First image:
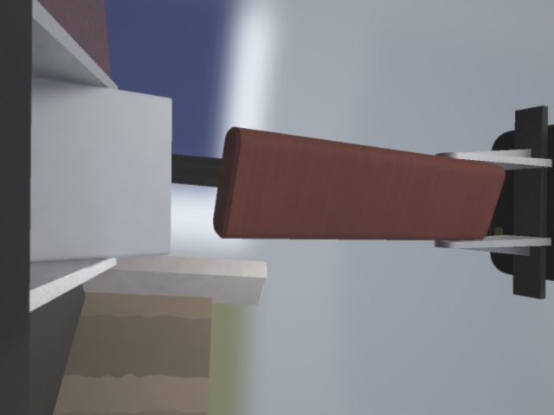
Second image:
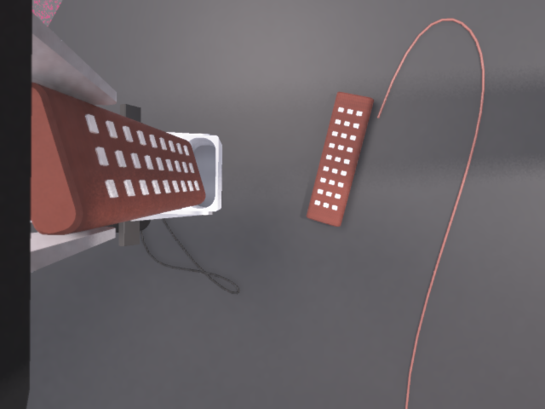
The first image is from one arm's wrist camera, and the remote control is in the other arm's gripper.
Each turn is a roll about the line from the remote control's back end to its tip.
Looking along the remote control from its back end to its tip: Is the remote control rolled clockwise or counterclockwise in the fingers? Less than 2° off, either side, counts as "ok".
Counterclockwise
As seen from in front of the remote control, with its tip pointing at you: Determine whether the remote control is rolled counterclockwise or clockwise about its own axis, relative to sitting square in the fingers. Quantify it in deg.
Clockwise, 17.1°
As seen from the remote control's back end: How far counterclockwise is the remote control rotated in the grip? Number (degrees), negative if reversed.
17.1
